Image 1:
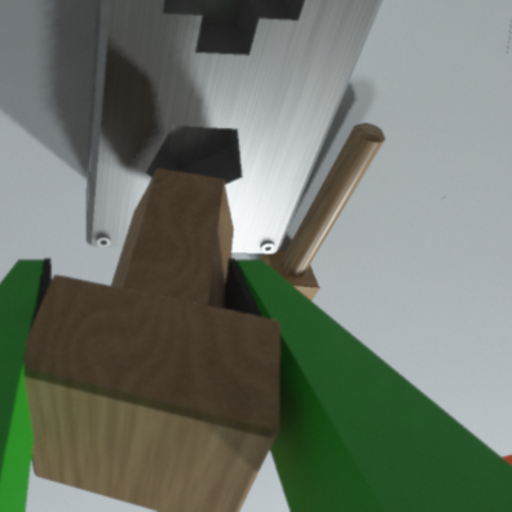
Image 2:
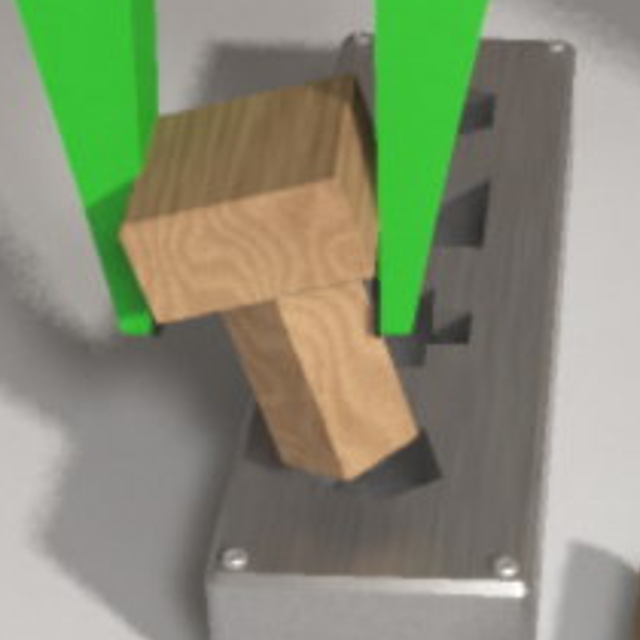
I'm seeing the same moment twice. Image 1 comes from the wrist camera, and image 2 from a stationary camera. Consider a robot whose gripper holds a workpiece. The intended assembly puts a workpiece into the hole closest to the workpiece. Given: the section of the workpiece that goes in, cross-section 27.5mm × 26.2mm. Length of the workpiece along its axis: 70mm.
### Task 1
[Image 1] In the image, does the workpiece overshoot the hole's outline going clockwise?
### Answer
No.
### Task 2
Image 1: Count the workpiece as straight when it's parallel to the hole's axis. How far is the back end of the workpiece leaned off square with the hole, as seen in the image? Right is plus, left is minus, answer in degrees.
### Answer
-14°
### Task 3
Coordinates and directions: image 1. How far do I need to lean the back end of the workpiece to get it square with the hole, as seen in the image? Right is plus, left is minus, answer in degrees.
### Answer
14°
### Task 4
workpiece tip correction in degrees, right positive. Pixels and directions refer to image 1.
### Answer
-14
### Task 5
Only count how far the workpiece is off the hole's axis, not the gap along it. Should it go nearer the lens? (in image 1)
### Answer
Yes
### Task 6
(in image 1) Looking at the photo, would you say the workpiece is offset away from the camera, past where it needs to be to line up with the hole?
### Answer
Yes
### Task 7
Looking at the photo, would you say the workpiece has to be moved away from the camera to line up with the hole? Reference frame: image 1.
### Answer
No
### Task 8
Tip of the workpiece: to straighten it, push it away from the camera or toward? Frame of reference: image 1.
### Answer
Toward
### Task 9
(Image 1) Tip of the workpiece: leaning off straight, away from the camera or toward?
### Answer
Away
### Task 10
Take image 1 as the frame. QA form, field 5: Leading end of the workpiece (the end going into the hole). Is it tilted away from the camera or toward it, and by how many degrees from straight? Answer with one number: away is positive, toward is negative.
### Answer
5°
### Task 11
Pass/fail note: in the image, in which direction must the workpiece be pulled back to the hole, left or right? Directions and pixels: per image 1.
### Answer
Right
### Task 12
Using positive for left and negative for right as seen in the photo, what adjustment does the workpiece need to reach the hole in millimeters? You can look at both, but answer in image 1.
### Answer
-5 mm
